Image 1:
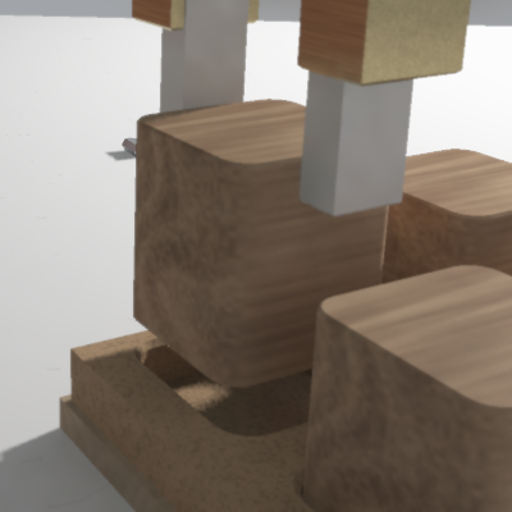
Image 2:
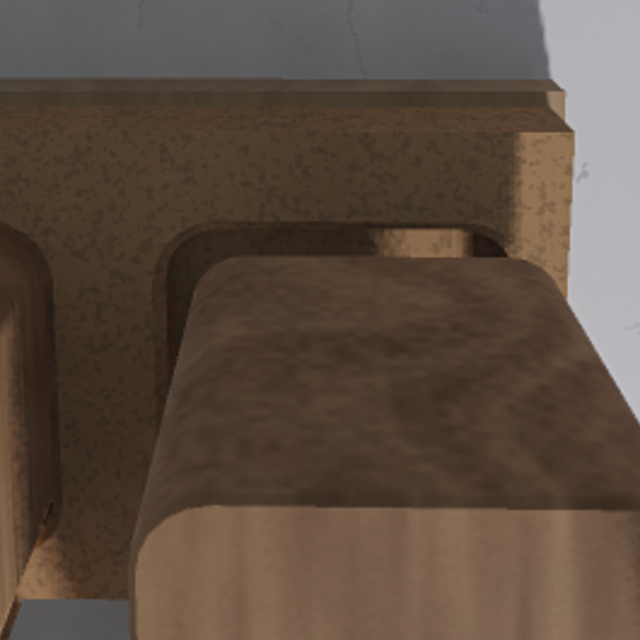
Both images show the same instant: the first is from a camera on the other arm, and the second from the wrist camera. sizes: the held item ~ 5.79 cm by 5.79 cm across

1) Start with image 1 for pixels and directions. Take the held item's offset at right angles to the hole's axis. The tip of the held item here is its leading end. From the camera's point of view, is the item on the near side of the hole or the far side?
The far side.
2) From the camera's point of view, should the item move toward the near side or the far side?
Toward the near side.
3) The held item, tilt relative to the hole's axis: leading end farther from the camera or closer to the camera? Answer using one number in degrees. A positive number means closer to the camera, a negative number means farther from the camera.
0
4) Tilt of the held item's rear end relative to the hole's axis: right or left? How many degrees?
0°
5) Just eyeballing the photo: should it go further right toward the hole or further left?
It should go further right.
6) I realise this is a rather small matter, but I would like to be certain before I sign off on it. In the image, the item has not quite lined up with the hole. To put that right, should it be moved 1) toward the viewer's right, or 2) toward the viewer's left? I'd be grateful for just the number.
1
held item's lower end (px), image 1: [250, 330]
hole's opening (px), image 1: [260, 367]
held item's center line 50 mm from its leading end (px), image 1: [259, 177]
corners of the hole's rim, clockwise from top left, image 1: [130, 347], [278, 311], [401, 388], [238, 439]
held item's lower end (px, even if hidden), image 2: [374, 424]
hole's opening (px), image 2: [339, 397]
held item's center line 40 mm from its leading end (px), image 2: [395, 591]
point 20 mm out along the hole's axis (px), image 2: [343, 462]
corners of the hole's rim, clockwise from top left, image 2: [162, 232], [519, 234], [506, 554], [170, 549]
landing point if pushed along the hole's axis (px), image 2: [370, 393]
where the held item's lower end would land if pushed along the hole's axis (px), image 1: [248, 360]
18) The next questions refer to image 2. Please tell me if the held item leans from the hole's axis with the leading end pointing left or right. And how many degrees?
0°
